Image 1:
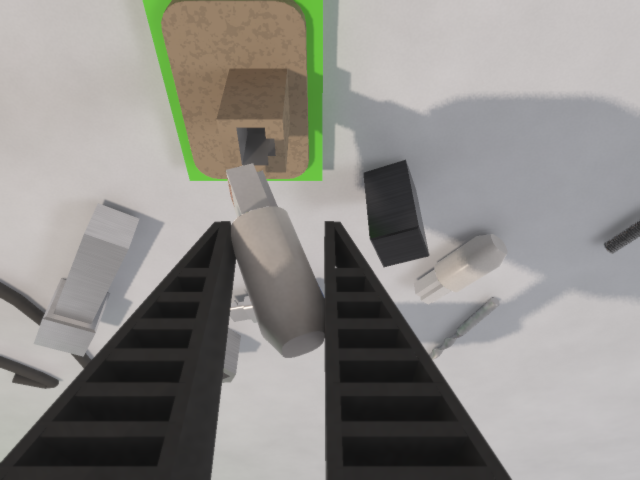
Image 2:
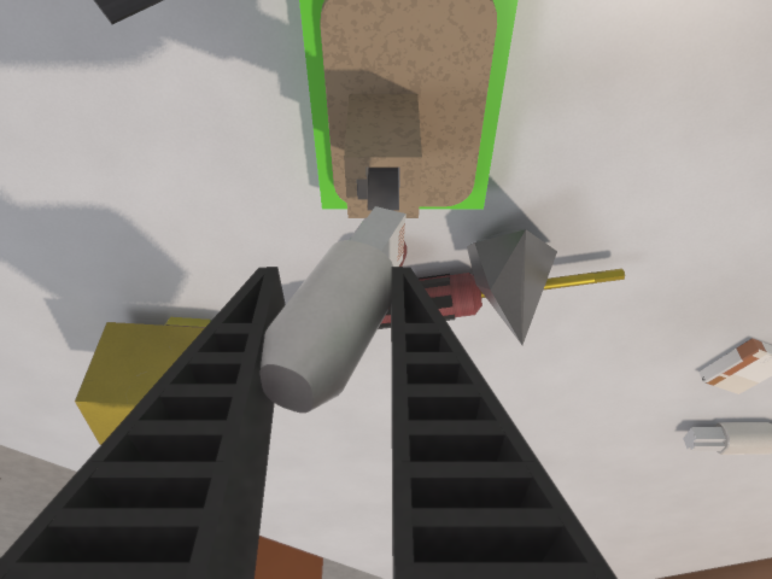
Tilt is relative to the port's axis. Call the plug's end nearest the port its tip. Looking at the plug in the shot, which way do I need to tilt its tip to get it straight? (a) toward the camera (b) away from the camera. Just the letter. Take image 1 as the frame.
b
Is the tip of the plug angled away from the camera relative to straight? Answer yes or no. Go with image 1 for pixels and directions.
no
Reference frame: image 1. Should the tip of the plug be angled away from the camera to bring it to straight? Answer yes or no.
yes
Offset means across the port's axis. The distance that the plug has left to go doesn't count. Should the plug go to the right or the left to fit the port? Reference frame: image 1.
It should go to the right.
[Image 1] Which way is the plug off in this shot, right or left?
It's off to the left.
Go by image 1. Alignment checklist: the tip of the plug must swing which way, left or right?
right
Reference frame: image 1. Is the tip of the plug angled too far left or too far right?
Too far left
